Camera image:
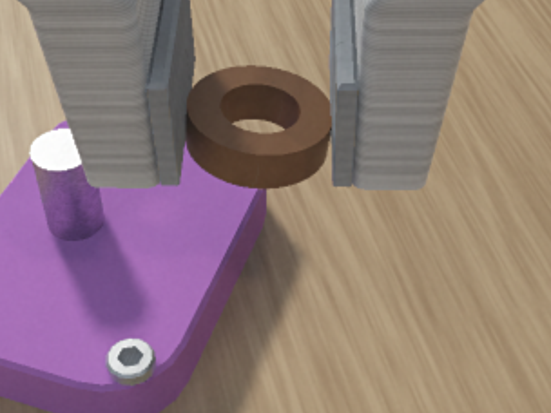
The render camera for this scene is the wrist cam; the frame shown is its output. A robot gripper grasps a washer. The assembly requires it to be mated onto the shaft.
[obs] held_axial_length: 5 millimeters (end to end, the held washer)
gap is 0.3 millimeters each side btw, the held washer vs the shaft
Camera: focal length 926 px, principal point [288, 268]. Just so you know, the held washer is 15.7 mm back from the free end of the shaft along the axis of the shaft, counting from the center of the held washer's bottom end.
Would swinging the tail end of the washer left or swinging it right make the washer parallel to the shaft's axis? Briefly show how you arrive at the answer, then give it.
Bottom at [256, 143]
10 mm back along its center line: [264, 73]
If it were straight, that would be at [256, 75]
The difference has a component of 8.0 px right
At about 8.8 px/mm, that's 8.0 / 8.8 = 0.9 mm
Its tail end leans asin(0.9 / 10) = 5° that way, so its bottom points left
So: Left
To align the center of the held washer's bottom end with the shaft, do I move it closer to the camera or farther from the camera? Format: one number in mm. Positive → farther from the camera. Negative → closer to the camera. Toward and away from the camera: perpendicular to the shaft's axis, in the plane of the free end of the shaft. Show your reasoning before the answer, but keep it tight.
Bottom at [256, 143], shaft at [61, 149]
Gap along the axis ≈ 15.7 mm
Pushed straight on, it lands at [256, 232]
Its miss has a component of 102.1 px closer to the camera
Scale that way ≈ 5.0 px/mm
Offset = 102.1 / 5.0 = 20.4 mm
So: 20.4
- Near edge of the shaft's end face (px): [61, 169]
